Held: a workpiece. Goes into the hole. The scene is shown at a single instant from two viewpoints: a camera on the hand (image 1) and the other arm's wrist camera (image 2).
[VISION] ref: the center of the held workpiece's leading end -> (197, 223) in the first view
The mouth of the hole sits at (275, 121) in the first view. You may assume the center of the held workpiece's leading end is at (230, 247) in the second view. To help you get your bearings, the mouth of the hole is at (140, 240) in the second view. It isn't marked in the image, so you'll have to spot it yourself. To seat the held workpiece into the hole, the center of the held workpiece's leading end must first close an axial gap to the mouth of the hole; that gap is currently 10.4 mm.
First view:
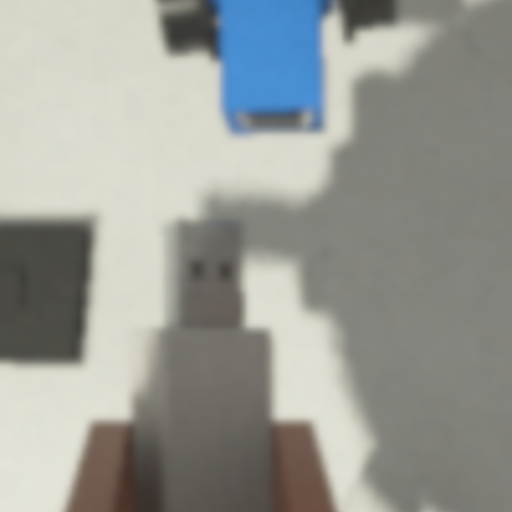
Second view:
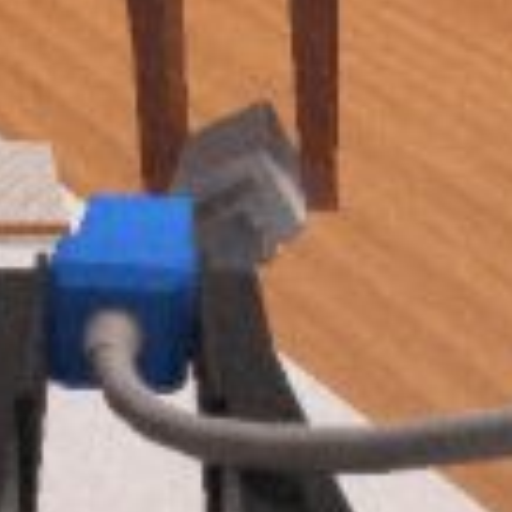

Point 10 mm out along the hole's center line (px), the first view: (277, 209)
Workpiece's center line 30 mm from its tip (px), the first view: (201, 488)
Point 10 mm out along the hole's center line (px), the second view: (149, 207)
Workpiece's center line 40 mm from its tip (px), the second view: (245, 151)
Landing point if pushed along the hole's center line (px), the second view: (225, 284)
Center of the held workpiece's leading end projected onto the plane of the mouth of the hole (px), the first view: (196, 135)

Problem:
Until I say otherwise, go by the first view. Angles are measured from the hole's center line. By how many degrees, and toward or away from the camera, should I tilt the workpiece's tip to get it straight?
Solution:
3 degrees, away from the camera.

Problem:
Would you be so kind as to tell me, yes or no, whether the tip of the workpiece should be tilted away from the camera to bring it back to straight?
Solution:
Yes

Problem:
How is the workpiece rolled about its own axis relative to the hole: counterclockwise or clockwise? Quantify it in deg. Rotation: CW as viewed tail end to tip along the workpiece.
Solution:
Clockwise, 29°

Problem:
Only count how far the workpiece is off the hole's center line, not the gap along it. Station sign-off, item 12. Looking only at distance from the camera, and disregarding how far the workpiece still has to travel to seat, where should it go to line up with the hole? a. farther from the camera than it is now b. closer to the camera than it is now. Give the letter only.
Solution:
b

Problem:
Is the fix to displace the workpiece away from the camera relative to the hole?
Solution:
No

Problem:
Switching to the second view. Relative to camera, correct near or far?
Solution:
Near

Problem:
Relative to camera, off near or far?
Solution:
Far
